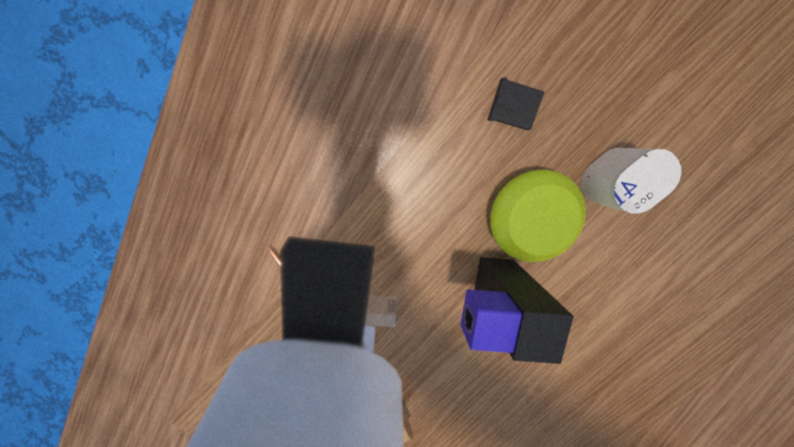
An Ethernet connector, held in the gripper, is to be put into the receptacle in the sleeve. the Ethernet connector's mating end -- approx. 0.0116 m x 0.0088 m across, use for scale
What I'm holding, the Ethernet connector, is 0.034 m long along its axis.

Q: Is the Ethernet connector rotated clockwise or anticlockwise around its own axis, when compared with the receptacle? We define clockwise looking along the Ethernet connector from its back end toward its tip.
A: clockwise
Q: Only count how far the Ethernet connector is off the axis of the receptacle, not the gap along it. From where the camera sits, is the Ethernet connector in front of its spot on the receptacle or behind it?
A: in front
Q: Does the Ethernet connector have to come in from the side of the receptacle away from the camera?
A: No
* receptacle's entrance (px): (468, 318)
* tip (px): (396, 311)
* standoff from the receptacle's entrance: 35.3 mm
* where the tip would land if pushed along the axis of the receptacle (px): (476, 318)
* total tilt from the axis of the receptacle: 2.1°
